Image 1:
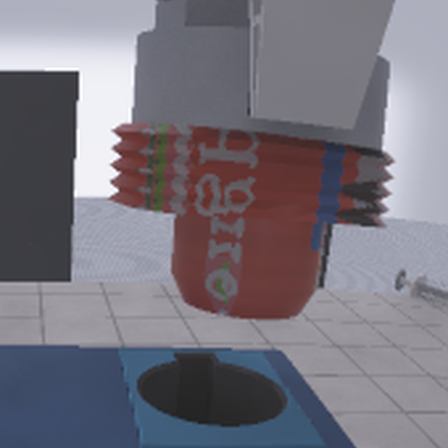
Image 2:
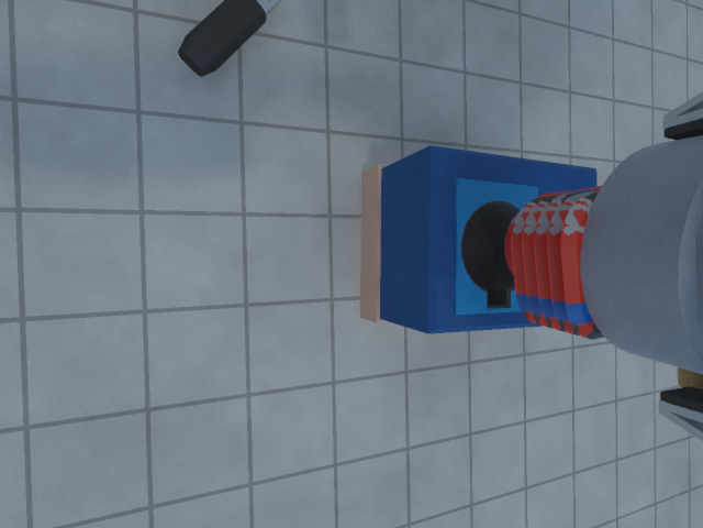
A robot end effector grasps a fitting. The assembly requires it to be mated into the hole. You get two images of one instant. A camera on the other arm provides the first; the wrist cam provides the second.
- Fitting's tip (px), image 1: (241,303)
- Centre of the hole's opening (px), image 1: (212,389)
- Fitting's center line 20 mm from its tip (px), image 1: (251,211)
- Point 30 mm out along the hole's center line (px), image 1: (227,260)
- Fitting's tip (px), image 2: (536,245)
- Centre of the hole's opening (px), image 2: (499,247)
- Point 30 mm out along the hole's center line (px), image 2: (572,244)
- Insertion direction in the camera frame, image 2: [-0.38, -0.01, 0.93]
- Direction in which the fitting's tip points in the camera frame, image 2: [-0.37, -0.08, 0.93]
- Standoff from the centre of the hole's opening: 20.7 mm
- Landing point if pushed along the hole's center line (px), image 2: (490,247)
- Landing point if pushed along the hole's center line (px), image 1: (230,390)
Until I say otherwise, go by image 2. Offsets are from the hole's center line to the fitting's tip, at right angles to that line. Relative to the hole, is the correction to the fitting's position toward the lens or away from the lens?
Away from the lens
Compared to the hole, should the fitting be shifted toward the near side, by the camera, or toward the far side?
Toward the far side, 4.2 mm.
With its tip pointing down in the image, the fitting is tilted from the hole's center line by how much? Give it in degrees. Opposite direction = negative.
-4
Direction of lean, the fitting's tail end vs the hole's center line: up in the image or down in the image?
Down
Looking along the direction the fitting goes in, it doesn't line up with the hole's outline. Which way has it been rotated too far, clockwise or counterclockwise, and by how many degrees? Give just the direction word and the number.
counterclockwise 12
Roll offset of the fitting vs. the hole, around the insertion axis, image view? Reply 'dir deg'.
ccw 12
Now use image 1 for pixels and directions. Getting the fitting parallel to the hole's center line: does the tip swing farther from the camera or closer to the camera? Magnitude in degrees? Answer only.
4° farther
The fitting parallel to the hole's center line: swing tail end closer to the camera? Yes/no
Yes
